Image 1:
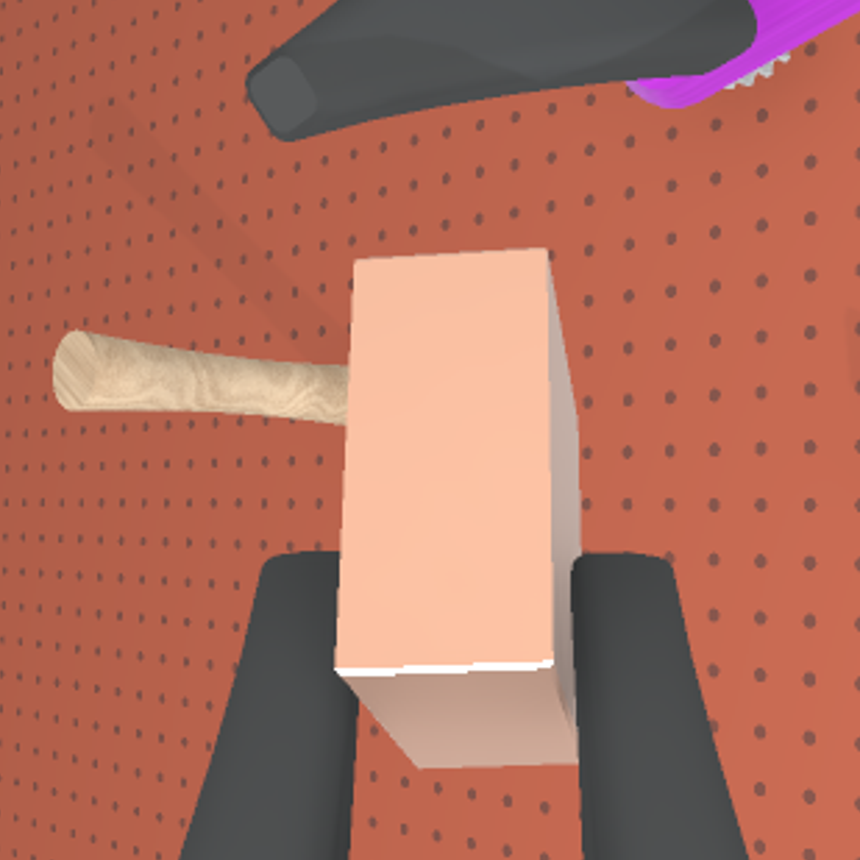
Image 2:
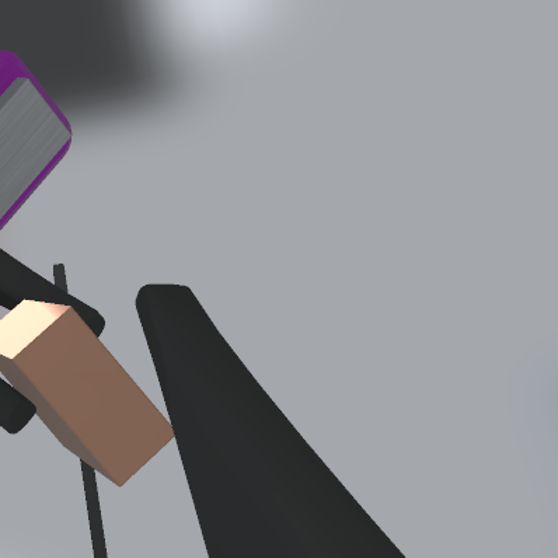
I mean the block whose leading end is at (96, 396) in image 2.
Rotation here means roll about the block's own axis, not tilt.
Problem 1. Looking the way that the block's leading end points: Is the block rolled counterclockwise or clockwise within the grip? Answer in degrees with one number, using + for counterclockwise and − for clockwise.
+8
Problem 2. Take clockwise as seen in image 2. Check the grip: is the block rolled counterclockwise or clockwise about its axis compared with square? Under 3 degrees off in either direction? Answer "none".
Clockwise
